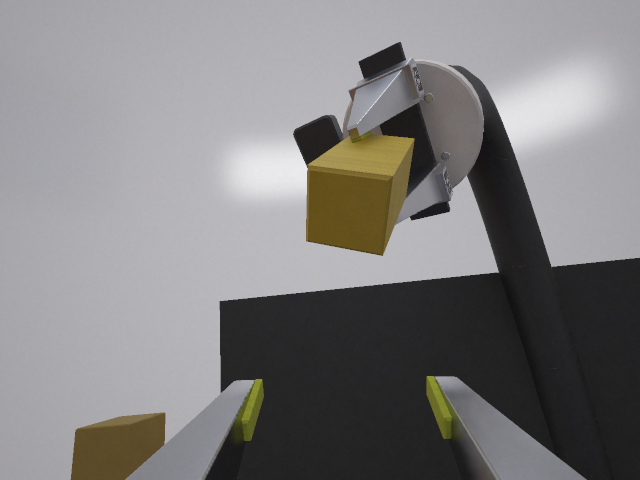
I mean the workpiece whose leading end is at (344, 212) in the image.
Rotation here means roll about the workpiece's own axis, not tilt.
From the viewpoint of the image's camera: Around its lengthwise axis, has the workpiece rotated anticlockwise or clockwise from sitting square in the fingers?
clockwise

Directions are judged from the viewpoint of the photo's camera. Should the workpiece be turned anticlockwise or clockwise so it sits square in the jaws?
anticlockwise
